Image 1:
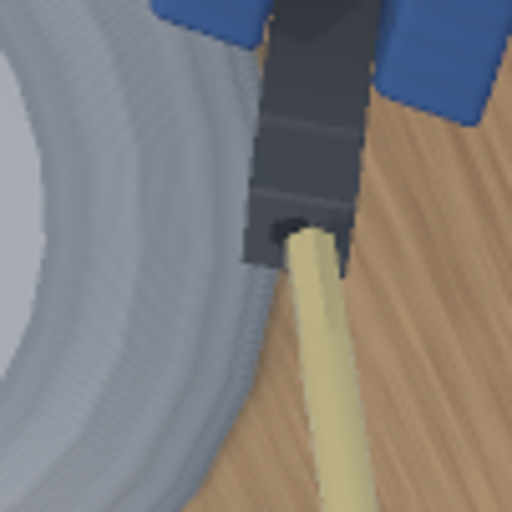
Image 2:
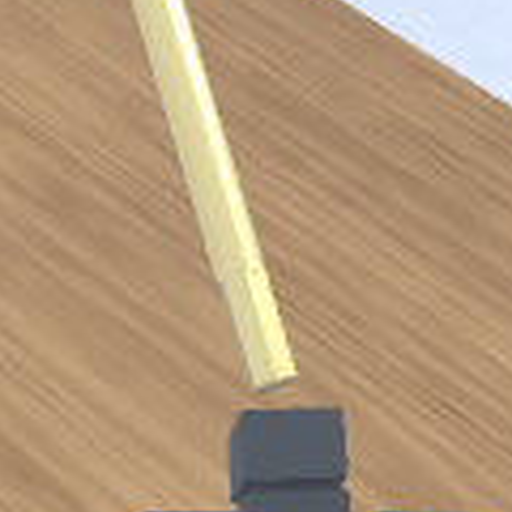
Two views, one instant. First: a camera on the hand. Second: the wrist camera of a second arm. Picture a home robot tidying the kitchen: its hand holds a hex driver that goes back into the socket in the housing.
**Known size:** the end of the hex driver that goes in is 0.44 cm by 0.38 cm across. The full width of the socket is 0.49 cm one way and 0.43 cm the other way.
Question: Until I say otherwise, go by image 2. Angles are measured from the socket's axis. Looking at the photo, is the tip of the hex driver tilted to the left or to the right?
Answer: To the right.
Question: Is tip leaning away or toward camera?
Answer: away
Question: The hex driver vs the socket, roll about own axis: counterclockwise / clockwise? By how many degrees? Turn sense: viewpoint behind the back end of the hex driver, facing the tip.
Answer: Can't tell exactly from this view: somewhere between 30° clockwise and 5° counterclockwise. A closer look or another angle would help.
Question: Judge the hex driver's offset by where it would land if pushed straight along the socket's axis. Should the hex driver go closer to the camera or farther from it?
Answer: Farther
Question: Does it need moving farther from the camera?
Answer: Yes.
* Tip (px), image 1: (309, 242)
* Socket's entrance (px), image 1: (297, 238)
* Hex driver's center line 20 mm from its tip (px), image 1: (341, 451)
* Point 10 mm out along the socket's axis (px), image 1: (284, 341)
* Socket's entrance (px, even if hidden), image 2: (283, 421)
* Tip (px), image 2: (275, 386)
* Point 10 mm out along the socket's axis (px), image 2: (275, 312)
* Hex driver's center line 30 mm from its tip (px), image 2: (177, 64)
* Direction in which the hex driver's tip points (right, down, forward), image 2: [0.29, 0.95, -0.08]
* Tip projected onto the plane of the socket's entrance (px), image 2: (277, 413)
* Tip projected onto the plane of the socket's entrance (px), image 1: (312, 217)
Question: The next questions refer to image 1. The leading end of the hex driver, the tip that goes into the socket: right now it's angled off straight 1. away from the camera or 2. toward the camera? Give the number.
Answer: 1
